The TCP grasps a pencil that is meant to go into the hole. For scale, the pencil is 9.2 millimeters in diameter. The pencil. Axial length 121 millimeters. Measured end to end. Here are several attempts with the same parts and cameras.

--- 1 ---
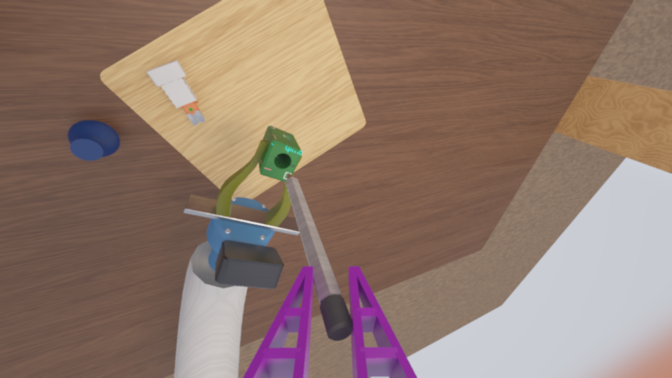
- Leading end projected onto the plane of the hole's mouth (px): (284, 159)

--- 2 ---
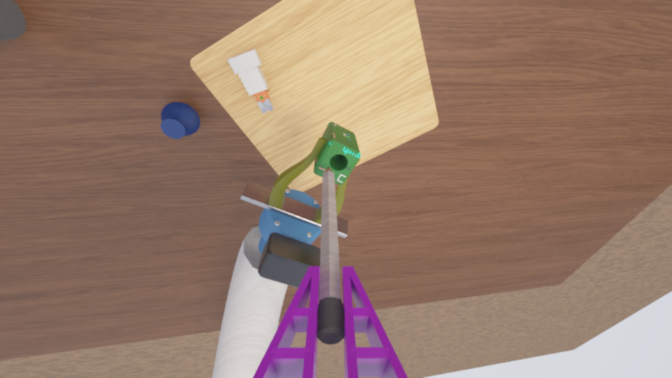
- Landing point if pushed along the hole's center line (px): (328, 163)

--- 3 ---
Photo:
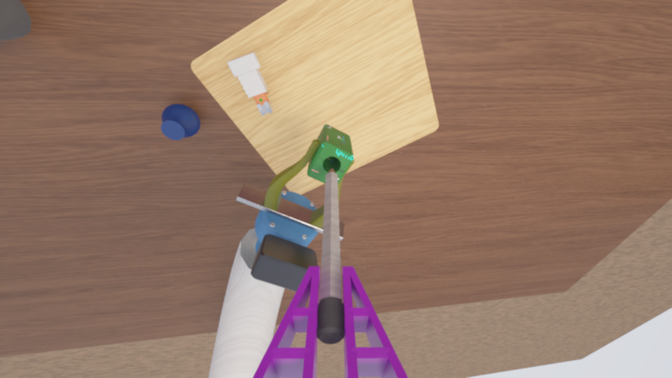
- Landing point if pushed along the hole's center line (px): (331, 164)

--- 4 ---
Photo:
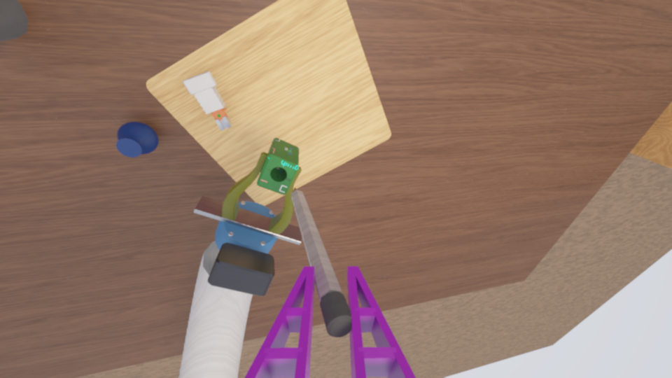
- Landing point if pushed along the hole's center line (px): (295, 173)

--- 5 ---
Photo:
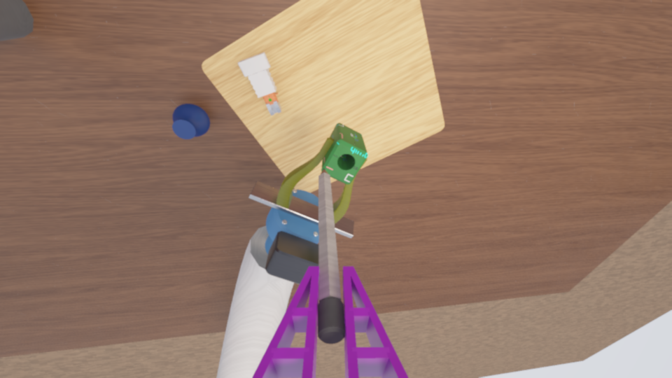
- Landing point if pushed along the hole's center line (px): (324, 163)

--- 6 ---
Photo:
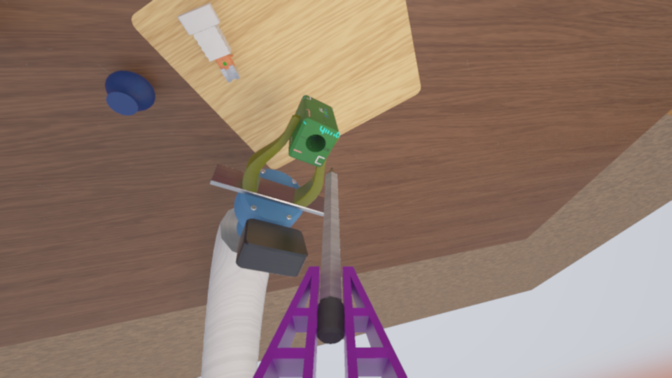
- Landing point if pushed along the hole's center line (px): (331, 167)

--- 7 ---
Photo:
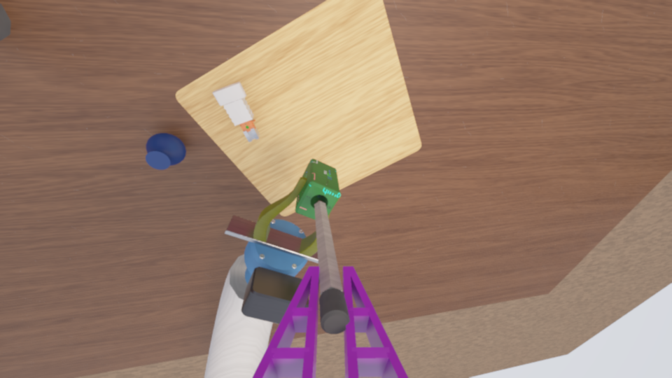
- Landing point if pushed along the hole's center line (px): (319, 200)

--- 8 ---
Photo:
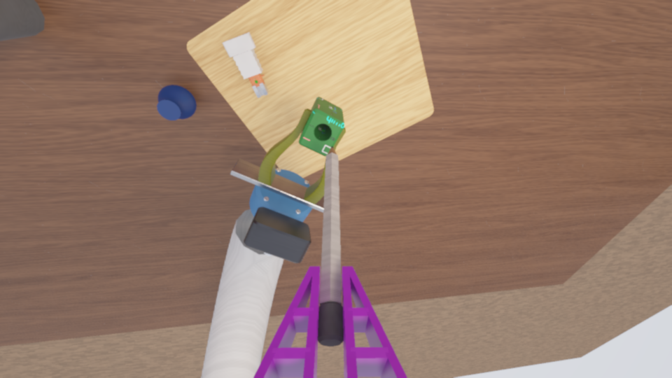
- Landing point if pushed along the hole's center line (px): (332, 135)
